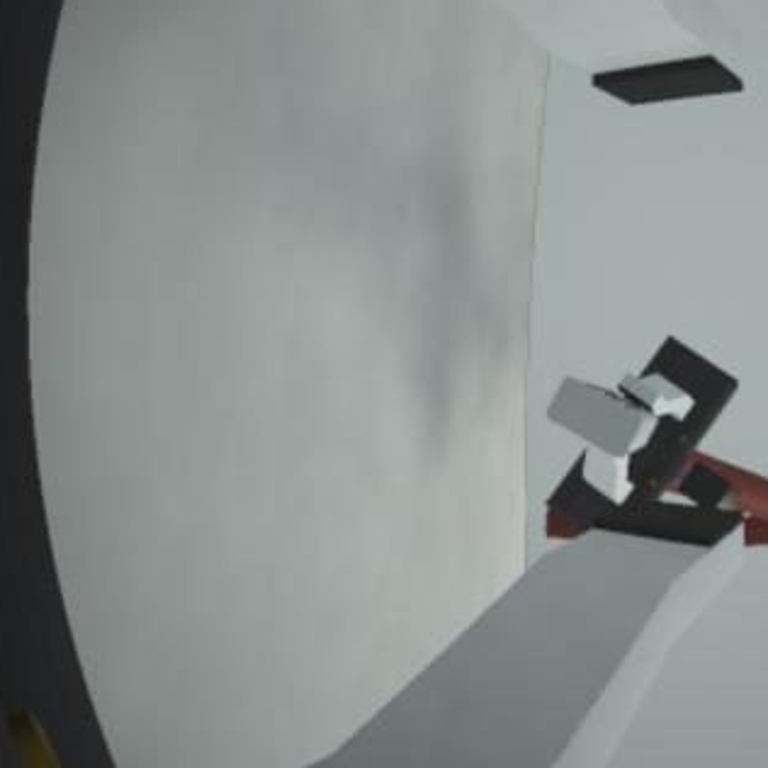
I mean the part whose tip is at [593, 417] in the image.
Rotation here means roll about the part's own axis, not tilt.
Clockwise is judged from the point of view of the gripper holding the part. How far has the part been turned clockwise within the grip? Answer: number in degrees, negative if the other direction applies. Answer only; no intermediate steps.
8
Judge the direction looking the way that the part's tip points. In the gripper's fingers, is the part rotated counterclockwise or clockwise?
Clockwise
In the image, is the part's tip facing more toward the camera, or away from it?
Toward
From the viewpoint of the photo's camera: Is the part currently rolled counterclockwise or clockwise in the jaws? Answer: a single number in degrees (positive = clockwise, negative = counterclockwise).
-8
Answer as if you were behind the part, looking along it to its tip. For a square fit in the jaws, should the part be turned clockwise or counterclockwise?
Counterclockwise
